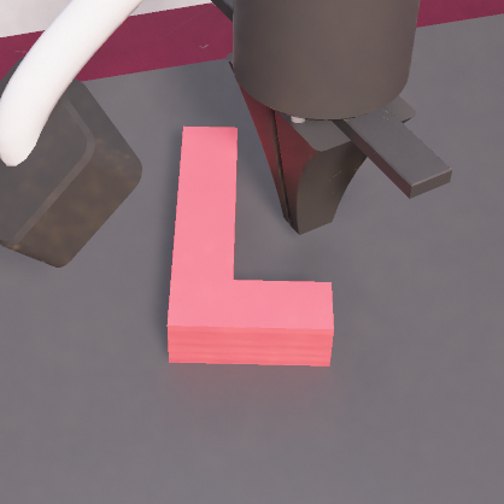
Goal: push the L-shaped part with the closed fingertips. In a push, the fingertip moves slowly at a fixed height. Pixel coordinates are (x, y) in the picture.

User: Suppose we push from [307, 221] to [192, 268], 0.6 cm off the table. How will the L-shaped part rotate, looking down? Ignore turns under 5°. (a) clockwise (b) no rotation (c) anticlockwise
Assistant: c
